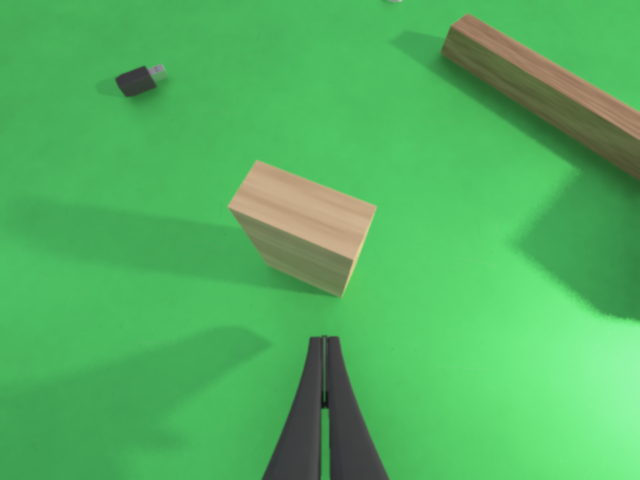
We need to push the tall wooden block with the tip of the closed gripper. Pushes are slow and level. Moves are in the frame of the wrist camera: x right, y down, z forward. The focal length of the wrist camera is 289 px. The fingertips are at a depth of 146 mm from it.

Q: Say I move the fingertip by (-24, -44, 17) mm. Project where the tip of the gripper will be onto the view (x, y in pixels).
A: (281, 254)

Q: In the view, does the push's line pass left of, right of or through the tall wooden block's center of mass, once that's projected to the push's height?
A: Left of it

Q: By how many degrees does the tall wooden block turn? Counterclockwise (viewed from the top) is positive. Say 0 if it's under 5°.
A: -20
